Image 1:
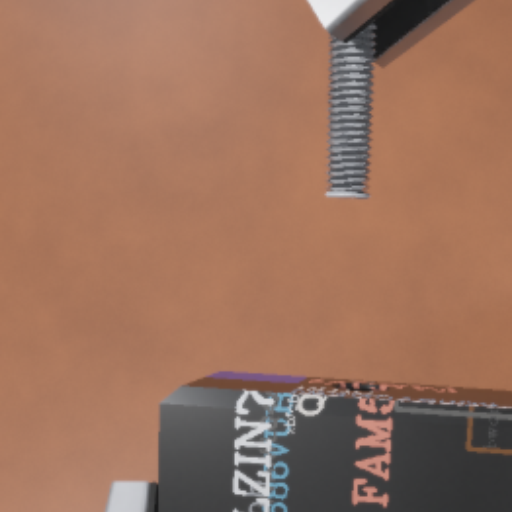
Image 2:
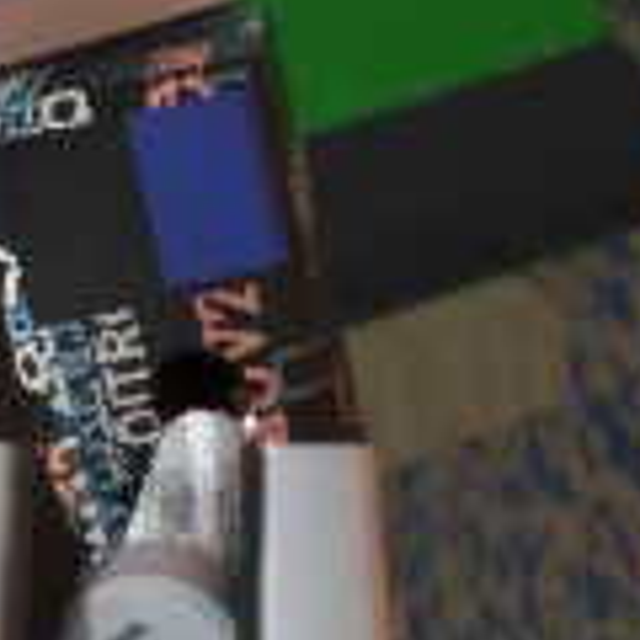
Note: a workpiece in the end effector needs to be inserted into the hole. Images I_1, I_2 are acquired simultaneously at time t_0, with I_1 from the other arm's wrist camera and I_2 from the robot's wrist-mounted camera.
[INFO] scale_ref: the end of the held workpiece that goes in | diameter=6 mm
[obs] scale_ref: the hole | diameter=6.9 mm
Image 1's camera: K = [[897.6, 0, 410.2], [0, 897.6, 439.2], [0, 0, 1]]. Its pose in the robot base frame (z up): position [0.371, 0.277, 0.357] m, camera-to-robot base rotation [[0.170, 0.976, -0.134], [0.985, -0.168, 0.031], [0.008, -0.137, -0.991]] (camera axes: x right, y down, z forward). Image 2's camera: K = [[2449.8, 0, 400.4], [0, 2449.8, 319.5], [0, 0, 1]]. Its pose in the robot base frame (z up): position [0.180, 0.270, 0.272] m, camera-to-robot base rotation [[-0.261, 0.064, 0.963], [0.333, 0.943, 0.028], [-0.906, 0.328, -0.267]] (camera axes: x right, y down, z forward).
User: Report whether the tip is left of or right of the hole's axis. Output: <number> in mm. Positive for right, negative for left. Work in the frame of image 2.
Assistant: +0.9
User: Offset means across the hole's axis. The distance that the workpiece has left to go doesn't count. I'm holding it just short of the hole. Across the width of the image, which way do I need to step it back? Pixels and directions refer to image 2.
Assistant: To the left.
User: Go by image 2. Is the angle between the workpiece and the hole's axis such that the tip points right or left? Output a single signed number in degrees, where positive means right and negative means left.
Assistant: +2
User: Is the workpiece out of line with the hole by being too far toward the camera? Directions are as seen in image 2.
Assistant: Yes
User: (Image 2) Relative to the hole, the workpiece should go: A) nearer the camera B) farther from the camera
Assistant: B
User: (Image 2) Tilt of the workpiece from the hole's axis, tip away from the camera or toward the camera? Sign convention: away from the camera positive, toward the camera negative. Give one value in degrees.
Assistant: 0
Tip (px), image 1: [347, 197]
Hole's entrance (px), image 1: [360, 387]
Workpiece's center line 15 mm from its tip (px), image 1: [351, 74]
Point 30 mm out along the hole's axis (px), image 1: [372, 149]
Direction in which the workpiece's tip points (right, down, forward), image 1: [-0.04, 0.98, 0.21]
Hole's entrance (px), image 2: [201, 400]
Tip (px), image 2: [206, 456]
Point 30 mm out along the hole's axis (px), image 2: [174, 546]
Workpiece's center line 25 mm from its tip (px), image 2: [165, 606]
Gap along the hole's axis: 24.2 mm
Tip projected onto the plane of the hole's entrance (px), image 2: [223, 350]
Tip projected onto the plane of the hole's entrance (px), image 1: [339, 383]
